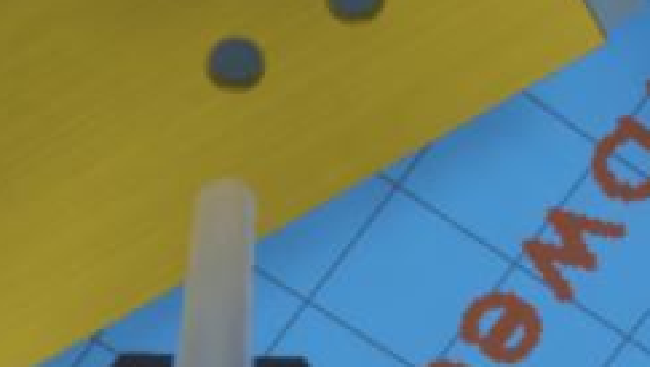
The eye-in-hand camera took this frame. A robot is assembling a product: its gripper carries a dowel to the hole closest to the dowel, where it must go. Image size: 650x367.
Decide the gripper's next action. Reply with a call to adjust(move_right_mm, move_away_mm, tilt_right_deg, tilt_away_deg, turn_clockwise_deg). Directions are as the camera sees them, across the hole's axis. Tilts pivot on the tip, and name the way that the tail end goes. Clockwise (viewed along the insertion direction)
adjust(0.0, 0.1, 0, 0, 0)
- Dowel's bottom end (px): (225, 205)
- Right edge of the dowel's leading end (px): (255, 207)
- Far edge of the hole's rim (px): (234, 89)
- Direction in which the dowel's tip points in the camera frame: [-0.11, -0.21, 0.97]
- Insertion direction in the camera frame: [-0.11, -0.21, 0.97]
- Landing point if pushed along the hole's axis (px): (235, 63)
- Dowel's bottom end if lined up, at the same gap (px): (225, 206)
